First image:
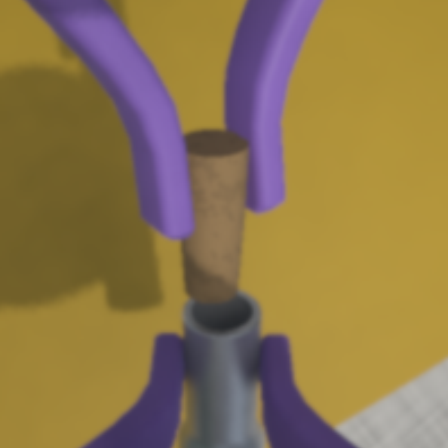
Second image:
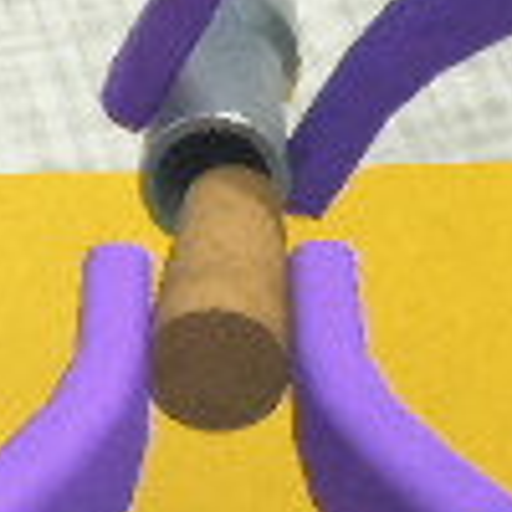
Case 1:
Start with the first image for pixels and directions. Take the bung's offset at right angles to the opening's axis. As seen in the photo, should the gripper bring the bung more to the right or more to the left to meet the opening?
It should bring it more to the right.
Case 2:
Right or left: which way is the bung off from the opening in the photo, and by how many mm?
Left, 2 mm
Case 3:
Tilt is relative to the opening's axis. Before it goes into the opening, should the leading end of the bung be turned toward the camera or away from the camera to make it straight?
away
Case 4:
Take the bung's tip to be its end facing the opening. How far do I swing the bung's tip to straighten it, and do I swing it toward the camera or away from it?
3.8°, away from the camera
